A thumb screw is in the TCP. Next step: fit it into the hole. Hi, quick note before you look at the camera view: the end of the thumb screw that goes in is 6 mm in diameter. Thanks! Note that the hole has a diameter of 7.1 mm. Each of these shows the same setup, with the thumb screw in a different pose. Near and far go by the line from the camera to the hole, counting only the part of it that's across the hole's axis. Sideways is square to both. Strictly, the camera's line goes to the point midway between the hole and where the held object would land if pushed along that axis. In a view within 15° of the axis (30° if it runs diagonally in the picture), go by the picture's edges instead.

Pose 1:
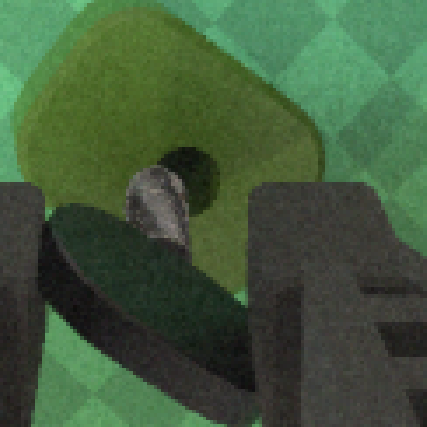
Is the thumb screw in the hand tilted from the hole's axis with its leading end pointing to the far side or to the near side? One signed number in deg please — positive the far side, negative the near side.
-2
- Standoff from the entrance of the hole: 2.4 mm

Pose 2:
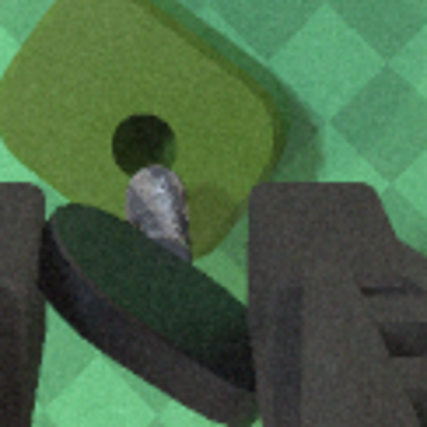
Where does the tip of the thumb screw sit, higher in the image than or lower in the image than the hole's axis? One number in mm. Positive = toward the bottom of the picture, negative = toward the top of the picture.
+2.6
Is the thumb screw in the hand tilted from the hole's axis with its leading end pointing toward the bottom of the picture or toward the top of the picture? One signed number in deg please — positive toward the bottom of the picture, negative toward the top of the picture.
-10
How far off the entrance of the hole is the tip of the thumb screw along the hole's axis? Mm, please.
Unclear when looking along the axis: about 0 to 15 mm. A look from the side would help.

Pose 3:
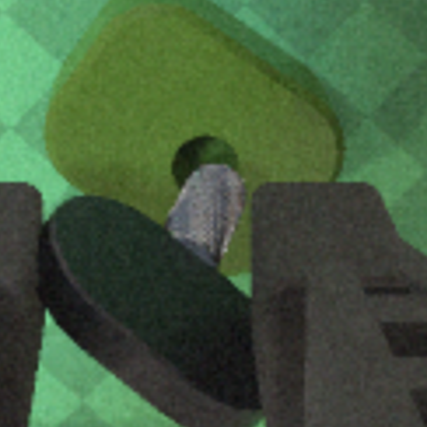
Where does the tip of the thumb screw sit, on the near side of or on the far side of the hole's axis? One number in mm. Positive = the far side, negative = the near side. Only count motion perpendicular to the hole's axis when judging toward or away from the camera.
-1.0
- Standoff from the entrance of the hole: 8.8 mm

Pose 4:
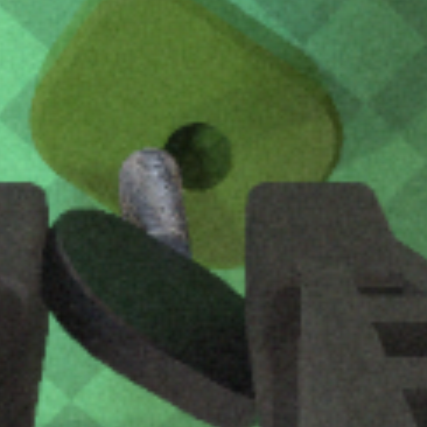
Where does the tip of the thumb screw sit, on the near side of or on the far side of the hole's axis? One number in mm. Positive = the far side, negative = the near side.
+0.2
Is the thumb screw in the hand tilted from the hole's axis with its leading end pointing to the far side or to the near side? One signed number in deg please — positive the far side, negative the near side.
-6
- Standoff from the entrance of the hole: 3.2 mm

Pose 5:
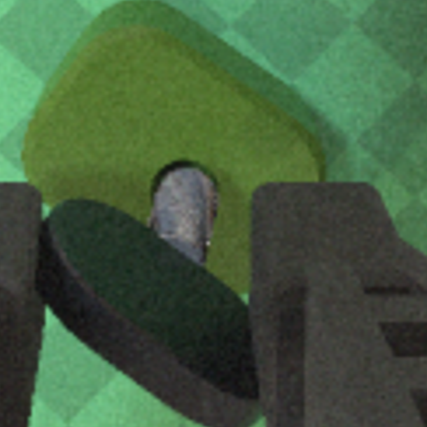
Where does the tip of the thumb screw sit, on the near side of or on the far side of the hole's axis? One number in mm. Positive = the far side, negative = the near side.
-2.3
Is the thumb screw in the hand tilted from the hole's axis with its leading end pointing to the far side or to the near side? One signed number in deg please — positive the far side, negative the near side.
0
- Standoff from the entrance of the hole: 6.3 mm

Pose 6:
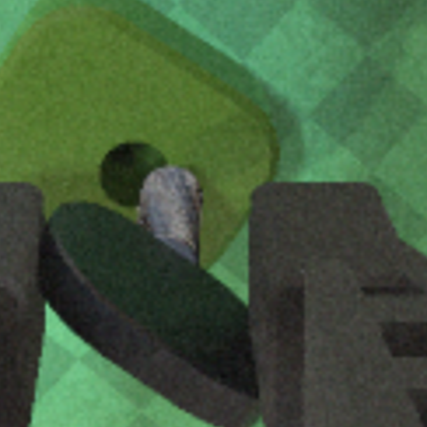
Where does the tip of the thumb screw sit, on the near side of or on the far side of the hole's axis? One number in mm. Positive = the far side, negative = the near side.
+0.6
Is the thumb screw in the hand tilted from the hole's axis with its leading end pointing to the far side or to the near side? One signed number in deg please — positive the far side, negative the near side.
0
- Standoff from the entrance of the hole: 3.3 mm

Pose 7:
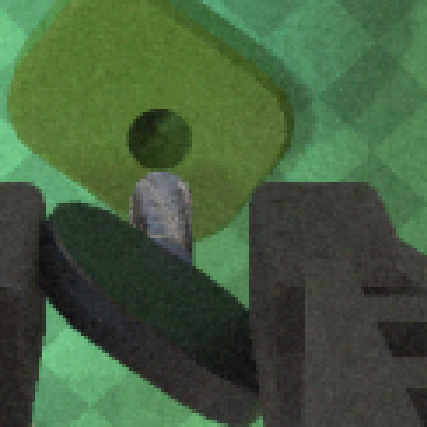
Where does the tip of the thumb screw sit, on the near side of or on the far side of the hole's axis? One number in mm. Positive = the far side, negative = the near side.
+0.1
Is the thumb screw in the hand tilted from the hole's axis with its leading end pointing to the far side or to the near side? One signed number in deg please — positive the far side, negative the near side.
+3
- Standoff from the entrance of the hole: 15.1 mm

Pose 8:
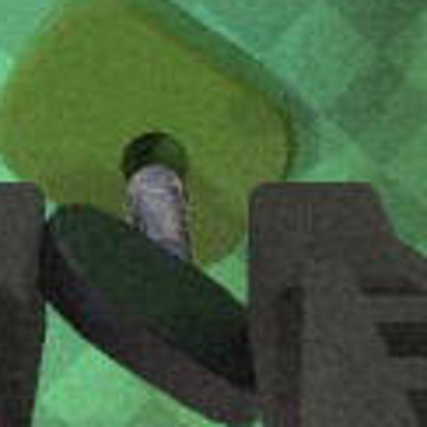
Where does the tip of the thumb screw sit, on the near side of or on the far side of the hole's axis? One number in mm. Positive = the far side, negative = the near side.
0.0
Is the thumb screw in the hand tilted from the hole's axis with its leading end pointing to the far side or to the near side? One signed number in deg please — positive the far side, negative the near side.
0
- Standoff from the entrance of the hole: 7.6 mm
